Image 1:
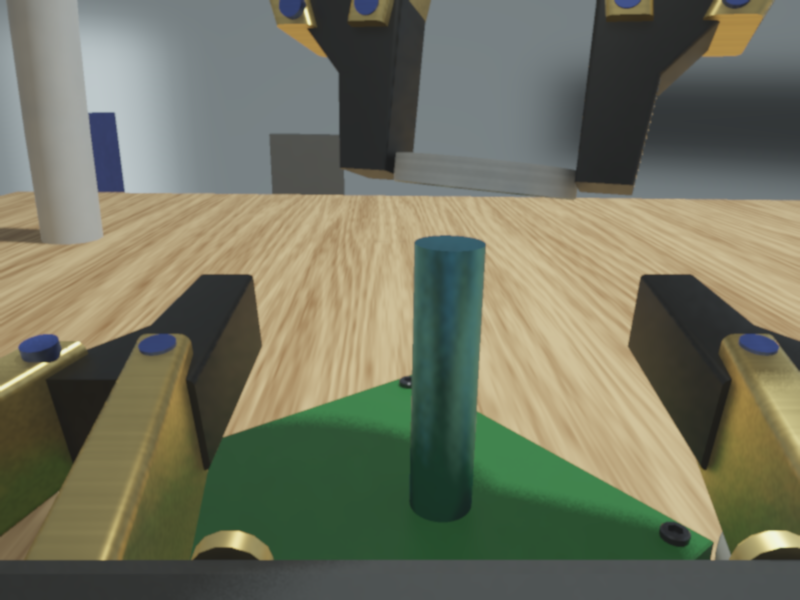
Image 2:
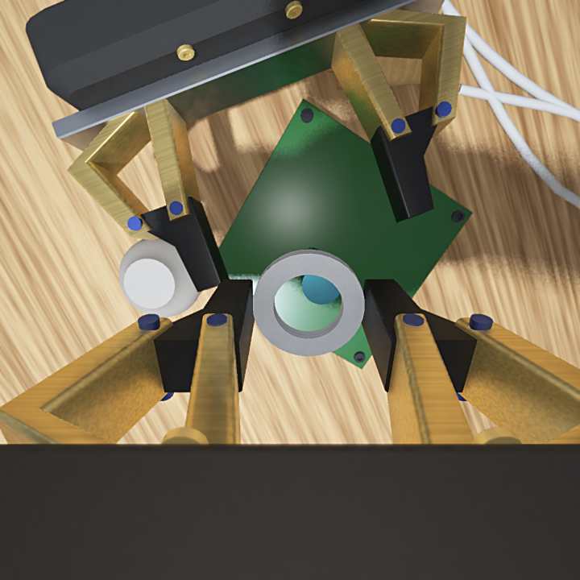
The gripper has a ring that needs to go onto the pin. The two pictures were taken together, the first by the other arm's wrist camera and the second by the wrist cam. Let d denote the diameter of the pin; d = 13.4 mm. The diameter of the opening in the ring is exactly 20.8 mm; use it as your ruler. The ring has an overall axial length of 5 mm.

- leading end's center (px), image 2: (308, 301)
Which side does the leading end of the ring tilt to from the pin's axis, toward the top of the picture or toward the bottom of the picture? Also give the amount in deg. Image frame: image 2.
up, 8°
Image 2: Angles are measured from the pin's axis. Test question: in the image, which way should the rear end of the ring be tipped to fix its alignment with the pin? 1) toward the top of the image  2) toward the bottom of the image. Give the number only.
1
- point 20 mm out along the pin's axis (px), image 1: (454, 132)
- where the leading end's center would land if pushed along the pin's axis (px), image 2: (306, 294)
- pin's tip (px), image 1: (450, 242)
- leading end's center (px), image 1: (483, 190)
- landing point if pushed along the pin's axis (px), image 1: (480, 242)
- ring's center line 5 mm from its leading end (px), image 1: (486, 162)
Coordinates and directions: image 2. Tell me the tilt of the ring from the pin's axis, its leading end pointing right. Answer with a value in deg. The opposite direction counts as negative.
2
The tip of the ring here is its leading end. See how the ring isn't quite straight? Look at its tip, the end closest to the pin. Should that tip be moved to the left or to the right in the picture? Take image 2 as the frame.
Left
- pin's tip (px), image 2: (321, 285)
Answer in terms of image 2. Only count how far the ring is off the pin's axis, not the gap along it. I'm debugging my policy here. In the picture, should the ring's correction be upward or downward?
Upward
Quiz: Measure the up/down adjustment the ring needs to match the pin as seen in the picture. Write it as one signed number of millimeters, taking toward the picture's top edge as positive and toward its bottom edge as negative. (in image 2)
+3.1 mm
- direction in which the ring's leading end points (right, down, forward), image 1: [-0.10, 0.98, 0.18]
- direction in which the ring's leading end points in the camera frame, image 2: [0.04, -0.36, 0.93]
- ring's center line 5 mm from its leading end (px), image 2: (308, 307)
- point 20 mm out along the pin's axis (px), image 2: (328, 300)
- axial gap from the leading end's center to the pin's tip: 9.7 mm
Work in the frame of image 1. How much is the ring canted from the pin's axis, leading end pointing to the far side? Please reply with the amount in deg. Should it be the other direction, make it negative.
-7
